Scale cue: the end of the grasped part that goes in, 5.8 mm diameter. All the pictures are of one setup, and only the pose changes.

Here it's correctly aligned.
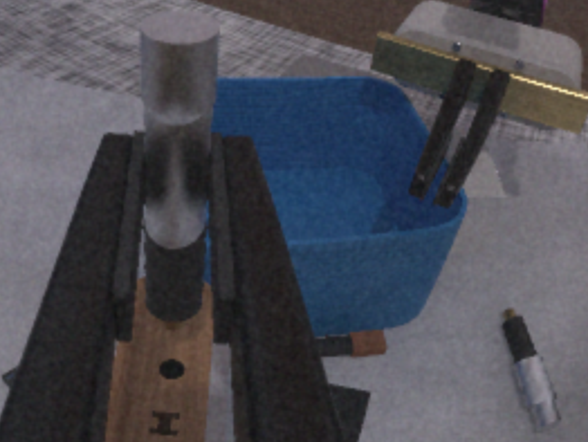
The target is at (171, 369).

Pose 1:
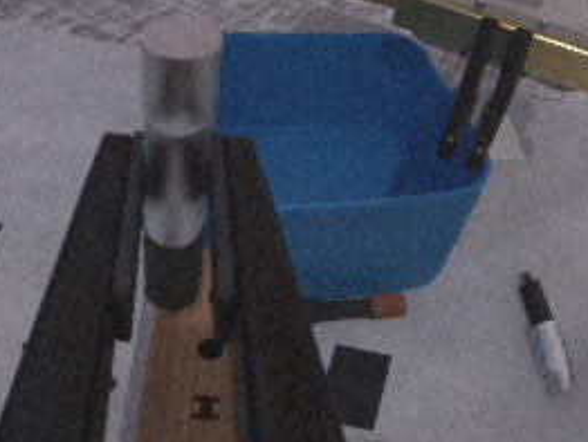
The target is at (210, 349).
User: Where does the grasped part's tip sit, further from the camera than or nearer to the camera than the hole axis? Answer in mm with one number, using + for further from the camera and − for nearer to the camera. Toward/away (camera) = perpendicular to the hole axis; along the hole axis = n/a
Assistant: 3.6
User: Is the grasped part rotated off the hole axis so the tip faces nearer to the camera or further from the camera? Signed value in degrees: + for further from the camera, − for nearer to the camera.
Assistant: 0
